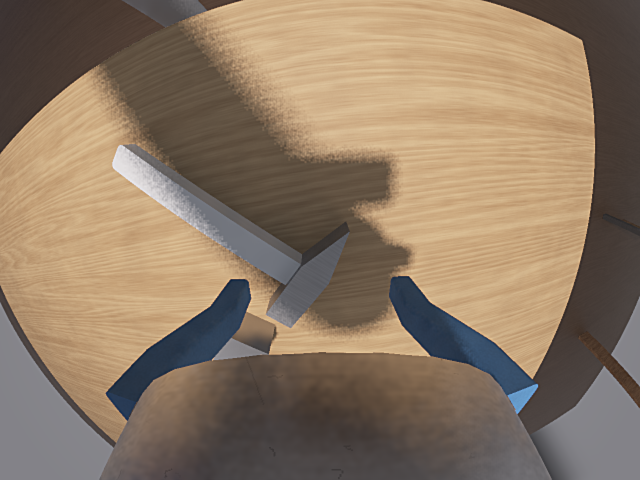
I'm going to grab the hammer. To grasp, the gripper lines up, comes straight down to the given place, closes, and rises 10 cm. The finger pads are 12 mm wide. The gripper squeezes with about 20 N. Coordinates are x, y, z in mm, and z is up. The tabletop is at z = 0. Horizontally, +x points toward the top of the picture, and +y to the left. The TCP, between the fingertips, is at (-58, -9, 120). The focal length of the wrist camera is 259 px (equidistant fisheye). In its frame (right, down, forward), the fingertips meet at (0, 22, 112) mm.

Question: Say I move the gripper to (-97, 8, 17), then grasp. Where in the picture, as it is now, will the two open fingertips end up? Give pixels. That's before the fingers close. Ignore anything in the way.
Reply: (263, 265) and (336, 264)

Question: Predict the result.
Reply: A finger hits the hammer on the way in.
